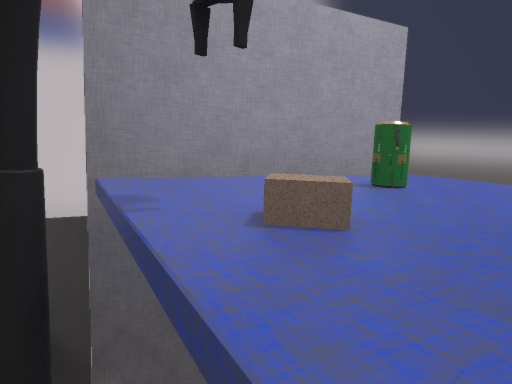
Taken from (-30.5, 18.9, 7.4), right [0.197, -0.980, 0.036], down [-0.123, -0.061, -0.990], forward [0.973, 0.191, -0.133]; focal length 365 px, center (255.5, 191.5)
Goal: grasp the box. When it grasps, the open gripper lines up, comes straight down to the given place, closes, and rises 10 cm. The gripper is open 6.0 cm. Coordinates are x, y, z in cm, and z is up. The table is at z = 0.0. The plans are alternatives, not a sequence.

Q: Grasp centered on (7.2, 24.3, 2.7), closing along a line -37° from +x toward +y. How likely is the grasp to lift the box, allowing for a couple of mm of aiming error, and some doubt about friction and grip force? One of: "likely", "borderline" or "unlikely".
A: unlikely

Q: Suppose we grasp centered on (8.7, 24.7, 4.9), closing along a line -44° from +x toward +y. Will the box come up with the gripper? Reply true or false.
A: false
